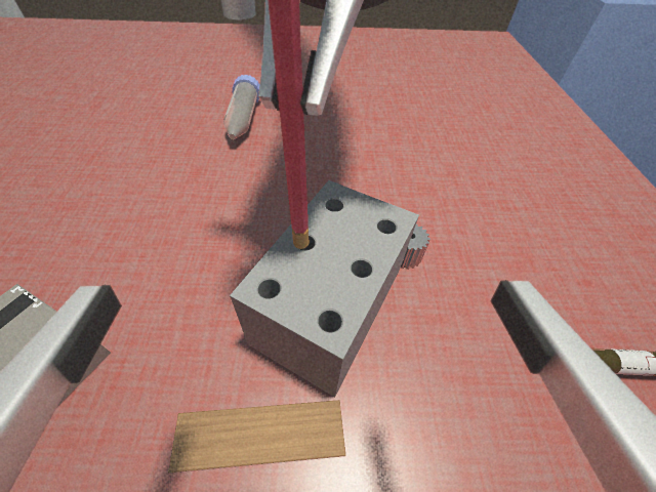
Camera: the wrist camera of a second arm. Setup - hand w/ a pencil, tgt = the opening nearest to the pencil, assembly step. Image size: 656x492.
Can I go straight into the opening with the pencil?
No. Tilt the pencil's back end 3.7° away from the viewer, pivoting on its bottom. Shift the pencil 2.2 mm to the right and 2.5 mm away from the viewer. Then guide it straight in.

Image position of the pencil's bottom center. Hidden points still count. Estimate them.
(301,243)

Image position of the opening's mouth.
(305,242)

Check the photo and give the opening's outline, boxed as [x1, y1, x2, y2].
[295, 234, 315, 249]

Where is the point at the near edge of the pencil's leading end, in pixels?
(301,248)

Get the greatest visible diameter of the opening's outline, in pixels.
20 px

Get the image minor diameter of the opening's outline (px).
15 px

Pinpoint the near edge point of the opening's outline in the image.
(305,249)

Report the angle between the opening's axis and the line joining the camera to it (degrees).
39.5°

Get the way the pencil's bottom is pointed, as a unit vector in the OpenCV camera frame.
[0.00, 0.58, 0.81]

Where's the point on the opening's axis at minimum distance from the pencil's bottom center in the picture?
(305,239)

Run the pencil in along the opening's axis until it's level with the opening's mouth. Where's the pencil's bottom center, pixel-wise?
(301,245)
